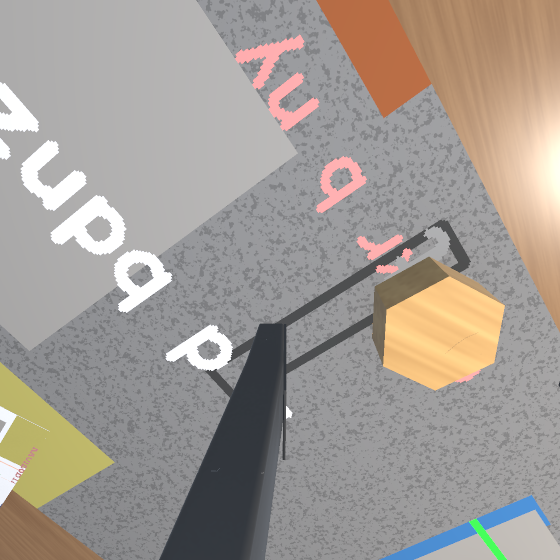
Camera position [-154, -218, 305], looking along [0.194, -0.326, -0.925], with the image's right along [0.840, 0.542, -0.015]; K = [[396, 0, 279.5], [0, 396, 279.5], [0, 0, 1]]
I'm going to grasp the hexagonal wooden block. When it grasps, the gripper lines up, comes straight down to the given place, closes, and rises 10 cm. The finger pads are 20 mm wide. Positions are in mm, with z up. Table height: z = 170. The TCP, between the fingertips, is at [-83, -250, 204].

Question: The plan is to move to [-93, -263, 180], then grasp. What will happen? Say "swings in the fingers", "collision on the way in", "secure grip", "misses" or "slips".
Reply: collision on the way in
